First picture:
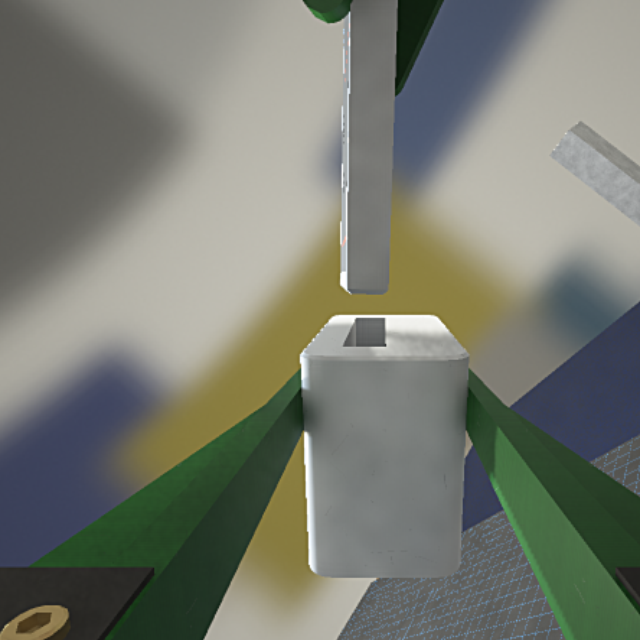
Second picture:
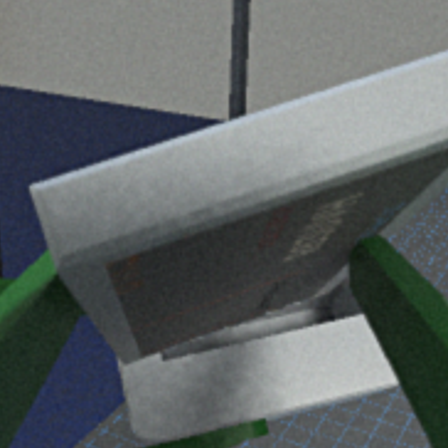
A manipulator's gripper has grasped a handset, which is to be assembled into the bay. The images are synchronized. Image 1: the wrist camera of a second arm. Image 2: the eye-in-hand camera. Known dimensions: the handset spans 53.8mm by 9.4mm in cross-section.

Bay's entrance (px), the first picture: [368, 329]
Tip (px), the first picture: [359, 290]
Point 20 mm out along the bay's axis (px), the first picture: [367, 262]
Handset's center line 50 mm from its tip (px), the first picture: [363, 96]
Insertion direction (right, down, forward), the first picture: [0.00, 0.97, 0.23]
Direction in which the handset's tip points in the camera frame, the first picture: [-0.03, 0.98, 0.18]
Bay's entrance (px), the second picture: [259, 317]
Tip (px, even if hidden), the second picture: [221, 311]
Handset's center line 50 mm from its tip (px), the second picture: [237, 271]
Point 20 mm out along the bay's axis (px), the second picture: [264, 304]
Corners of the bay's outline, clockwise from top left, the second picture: [153, 321], [354, 274], [365, 313], [162, 361]
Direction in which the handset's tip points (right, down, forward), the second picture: [-0.05, 0.23, 0.97]
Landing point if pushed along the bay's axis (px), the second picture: [220, 319]
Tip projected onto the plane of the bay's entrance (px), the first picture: [360, 334]
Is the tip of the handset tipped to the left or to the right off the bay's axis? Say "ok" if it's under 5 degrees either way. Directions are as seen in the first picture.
ok
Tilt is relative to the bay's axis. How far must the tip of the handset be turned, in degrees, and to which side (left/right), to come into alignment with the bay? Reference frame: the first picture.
2 degrees, right
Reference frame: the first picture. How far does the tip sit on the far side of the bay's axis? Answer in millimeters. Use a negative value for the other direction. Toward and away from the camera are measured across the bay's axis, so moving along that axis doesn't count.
-10.0
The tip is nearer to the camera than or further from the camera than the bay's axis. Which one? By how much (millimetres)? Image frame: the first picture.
Nearer, 10.0 mm
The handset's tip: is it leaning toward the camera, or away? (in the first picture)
toward
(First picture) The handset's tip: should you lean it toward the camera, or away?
away
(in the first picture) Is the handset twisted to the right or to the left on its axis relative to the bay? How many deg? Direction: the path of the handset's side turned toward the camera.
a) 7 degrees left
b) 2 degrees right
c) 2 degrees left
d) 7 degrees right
d
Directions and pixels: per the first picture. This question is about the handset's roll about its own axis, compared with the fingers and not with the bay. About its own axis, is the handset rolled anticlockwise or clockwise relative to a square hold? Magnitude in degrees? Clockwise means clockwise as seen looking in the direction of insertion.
Anticlockwise, 21 degrees
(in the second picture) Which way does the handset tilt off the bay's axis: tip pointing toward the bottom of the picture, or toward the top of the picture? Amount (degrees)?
Up, 1 degree
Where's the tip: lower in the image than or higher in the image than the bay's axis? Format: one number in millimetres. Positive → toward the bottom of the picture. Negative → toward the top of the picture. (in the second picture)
0.5
